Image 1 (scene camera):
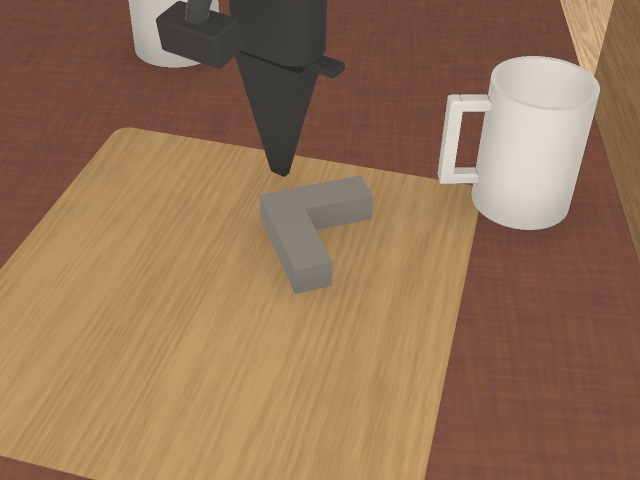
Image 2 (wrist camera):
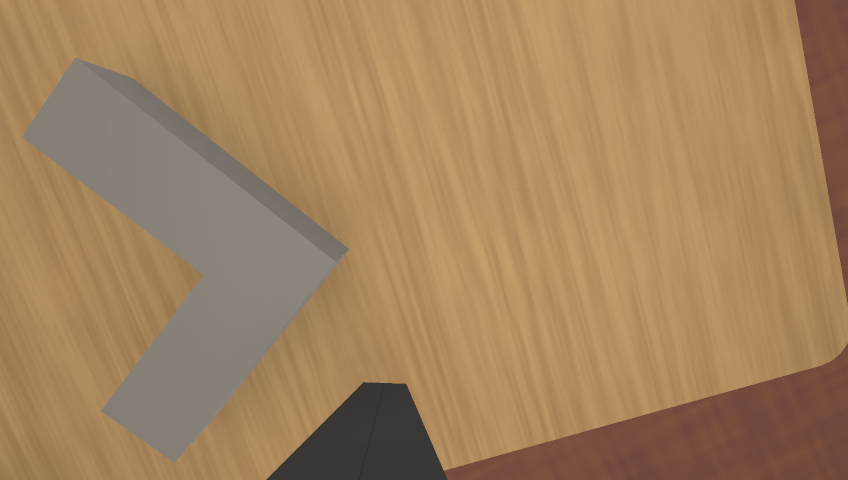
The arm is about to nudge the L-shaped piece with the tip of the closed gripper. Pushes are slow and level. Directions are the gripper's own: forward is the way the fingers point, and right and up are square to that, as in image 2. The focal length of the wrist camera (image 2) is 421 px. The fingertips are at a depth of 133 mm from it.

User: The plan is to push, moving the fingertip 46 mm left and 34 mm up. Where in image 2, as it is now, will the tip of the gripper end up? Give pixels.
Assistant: (237, 279)

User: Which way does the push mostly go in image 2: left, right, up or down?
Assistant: left

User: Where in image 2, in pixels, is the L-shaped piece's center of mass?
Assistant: (204, 260)

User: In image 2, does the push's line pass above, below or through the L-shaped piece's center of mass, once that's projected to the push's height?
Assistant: Through it

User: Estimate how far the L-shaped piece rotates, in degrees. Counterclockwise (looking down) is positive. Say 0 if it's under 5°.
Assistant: 0

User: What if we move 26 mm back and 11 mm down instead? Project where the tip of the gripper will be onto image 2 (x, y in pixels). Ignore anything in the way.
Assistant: (374, 478)

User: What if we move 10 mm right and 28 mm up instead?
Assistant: (420, 304)
